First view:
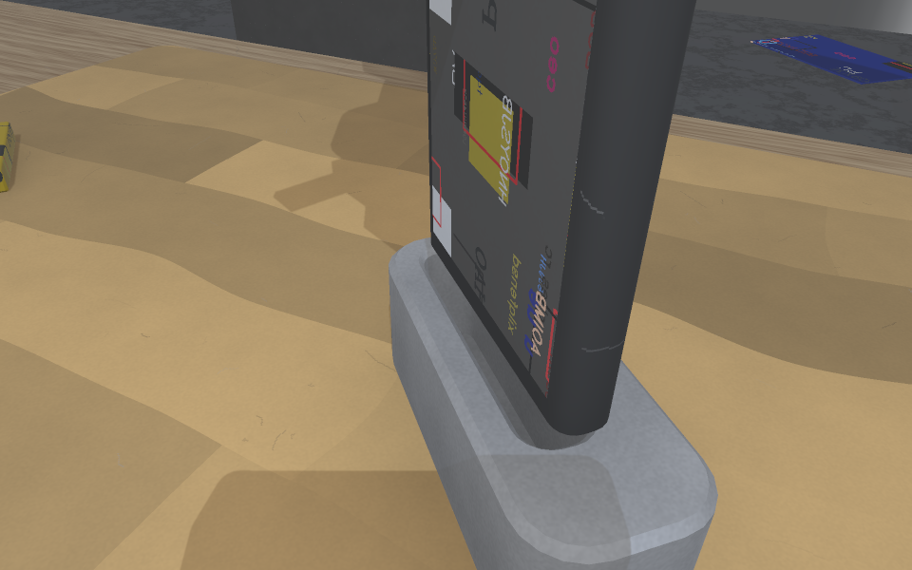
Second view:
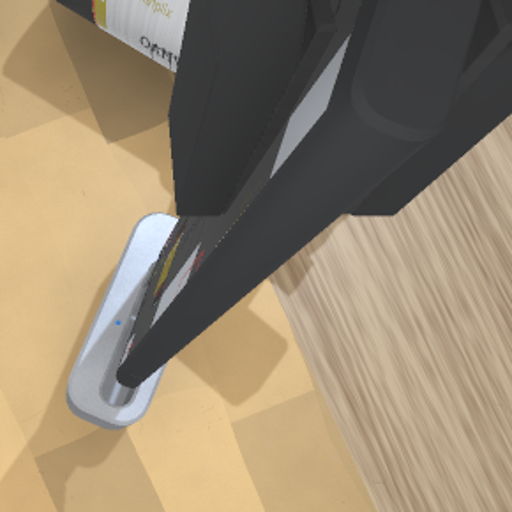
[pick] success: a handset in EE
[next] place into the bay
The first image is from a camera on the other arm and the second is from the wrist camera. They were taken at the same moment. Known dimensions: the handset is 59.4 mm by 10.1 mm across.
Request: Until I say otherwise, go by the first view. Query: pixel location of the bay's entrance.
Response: (494, 326)
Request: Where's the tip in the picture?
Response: (506, 317)
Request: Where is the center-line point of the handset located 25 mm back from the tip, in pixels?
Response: (513, 197)
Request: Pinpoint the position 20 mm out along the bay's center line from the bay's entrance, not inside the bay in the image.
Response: (500, 237)
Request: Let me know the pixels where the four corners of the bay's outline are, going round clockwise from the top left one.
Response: (418, 252), (470, 243), (601, 432), (530, 450)
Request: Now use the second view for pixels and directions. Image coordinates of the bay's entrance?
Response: (142, 332)
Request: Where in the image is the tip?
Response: (150, 316)
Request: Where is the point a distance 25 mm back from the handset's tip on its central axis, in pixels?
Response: (170, 289)
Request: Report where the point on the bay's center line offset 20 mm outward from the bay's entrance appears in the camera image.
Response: (153, 316)
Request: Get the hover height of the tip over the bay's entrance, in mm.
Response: 6.2
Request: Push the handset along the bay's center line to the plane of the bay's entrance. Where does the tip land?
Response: (147, 321)
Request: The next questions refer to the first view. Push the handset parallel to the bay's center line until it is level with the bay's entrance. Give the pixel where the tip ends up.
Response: (504, 343)
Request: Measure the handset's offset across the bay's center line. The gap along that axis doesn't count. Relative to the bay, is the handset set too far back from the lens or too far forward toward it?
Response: Too far forward toward the lens, 4.7 mm.
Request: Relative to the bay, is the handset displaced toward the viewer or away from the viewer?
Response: Toward the viewer
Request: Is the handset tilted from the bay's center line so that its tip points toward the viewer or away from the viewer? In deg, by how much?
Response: 3.0° away
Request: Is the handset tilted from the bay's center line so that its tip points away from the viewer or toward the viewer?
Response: away
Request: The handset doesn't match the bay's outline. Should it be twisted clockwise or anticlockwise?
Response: clockwise
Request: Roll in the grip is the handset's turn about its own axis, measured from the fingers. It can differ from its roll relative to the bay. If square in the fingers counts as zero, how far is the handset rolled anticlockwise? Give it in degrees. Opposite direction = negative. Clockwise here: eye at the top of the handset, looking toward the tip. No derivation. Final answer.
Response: -20.5
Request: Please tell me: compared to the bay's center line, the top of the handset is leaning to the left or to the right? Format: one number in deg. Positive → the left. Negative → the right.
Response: 0.5
